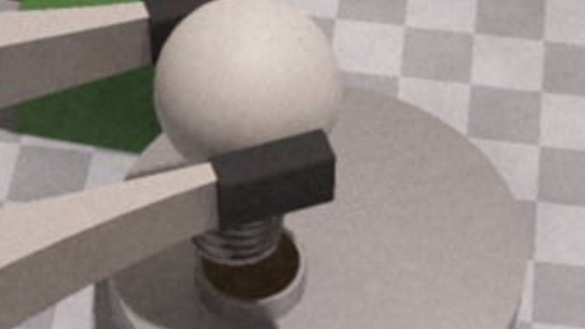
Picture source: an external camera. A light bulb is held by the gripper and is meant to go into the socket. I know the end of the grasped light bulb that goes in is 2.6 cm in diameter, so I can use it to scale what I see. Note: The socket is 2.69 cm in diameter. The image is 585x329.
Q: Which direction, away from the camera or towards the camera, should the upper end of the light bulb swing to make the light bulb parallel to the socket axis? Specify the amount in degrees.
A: Towards, 0.9°
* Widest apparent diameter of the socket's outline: 99 px
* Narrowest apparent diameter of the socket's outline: 78 px
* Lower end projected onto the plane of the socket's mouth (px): (234, 250)
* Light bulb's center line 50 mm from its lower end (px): (246, 103)
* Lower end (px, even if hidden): (234, 230)
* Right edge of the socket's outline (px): (300, 261)
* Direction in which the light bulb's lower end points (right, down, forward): [-0.07, 0.64, 0.76]
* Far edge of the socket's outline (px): (251, 221)
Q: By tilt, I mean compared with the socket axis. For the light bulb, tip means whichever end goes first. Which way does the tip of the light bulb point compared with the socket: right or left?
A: Left
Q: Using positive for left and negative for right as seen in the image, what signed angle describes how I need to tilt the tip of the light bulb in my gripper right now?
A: -2.5°
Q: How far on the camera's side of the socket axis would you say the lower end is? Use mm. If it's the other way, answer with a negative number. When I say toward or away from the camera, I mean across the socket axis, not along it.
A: -3
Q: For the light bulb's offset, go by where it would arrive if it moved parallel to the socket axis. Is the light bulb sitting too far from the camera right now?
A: Yes
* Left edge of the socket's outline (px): (201, 258)
